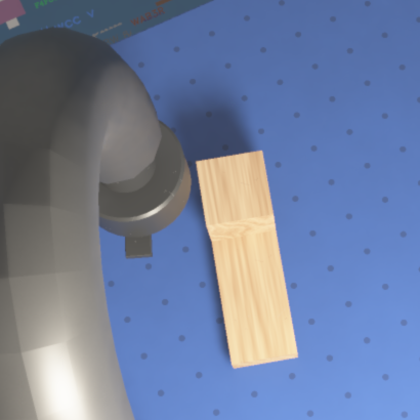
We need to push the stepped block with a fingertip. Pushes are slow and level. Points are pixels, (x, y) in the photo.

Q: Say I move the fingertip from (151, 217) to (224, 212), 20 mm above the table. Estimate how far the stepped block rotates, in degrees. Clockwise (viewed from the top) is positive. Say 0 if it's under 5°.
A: 12
